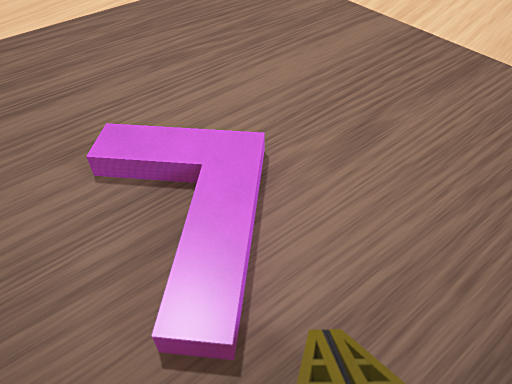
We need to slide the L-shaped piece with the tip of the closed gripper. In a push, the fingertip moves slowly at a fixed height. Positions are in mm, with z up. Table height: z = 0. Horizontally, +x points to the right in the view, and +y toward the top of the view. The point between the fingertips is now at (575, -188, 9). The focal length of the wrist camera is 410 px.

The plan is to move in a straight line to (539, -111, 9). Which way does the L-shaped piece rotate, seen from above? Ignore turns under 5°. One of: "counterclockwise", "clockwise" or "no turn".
no turn
